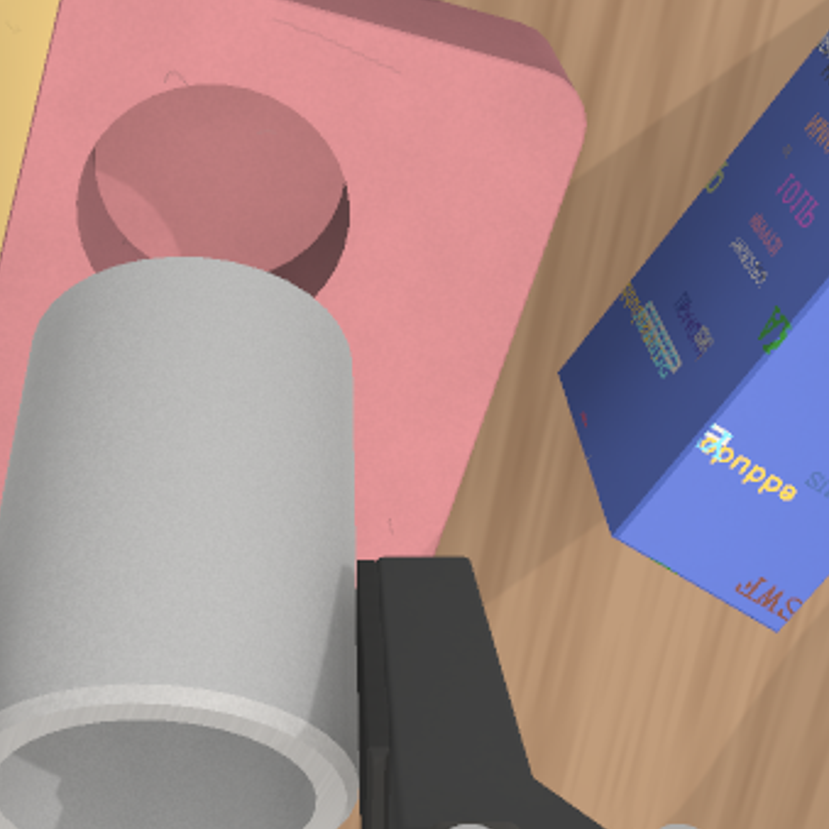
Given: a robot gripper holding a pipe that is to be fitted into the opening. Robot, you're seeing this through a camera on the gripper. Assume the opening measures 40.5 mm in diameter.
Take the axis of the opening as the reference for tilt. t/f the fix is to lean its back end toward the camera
true
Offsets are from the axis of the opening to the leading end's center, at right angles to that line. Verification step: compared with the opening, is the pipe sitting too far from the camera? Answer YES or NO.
NO
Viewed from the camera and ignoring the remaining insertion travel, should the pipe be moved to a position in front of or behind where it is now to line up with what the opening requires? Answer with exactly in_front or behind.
behind
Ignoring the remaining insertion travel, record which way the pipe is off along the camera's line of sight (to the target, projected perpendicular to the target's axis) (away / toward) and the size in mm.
Toward, 2.0 mm
